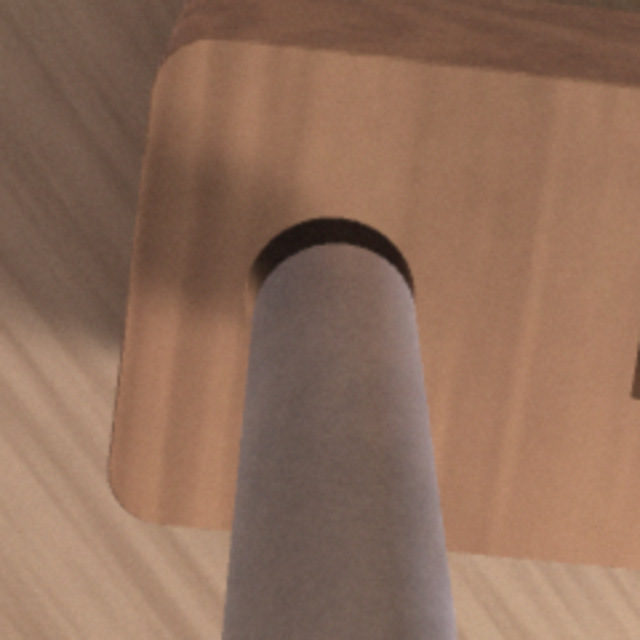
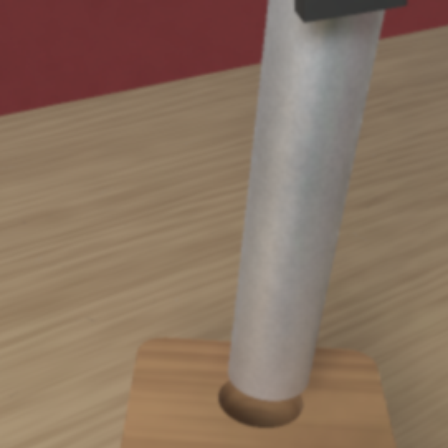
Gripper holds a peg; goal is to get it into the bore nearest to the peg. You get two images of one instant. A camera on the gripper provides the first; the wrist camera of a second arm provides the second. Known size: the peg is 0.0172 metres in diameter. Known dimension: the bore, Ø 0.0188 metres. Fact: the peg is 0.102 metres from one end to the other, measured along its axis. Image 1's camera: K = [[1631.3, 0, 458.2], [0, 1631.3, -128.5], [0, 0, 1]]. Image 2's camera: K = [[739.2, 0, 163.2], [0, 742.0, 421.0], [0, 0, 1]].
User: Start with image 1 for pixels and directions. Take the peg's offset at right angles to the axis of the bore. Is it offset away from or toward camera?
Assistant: Toward
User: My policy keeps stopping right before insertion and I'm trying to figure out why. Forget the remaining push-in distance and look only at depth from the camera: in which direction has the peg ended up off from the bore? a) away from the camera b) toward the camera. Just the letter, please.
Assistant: b
